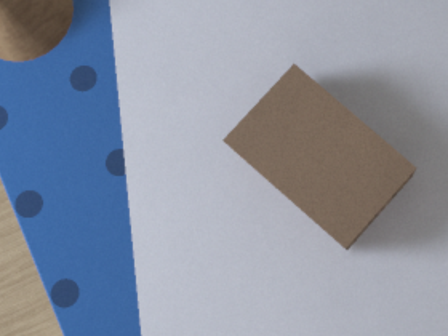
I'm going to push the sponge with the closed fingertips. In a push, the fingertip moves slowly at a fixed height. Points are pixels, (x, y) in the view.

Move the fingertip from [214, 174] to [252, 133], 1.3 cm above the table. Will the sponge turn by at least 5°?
Yes
